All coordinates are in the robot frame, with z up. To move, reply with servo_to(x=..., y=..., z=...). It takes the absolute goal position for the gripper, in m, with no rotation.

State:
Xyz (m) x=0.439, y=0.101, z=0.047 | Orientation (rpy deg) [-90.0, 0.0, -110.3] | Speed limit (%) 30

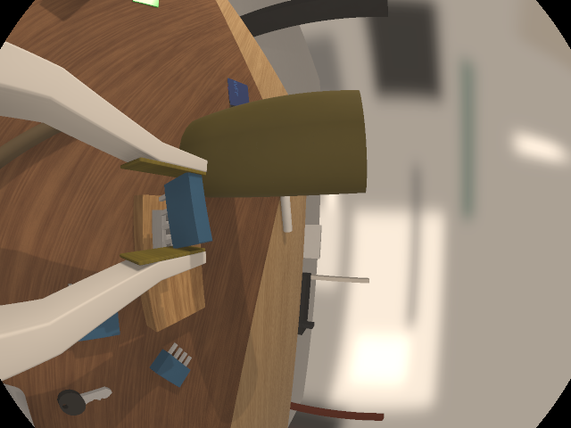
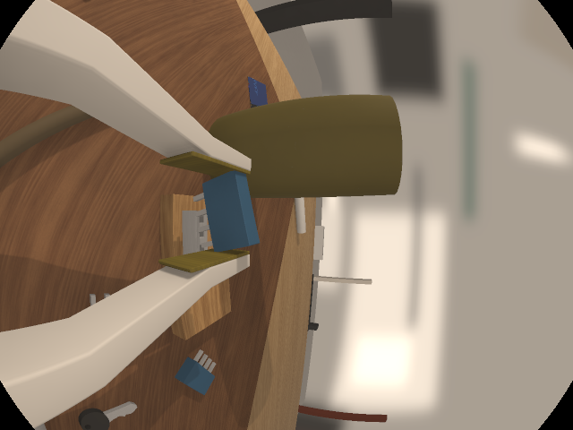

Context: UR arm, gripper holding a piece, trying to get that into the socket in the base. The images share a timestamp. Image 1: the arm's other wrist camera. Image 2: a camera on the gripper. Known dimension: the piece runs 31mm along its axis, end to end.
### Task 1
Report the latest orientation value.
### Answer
[-90.0, 0.0, -110.3]
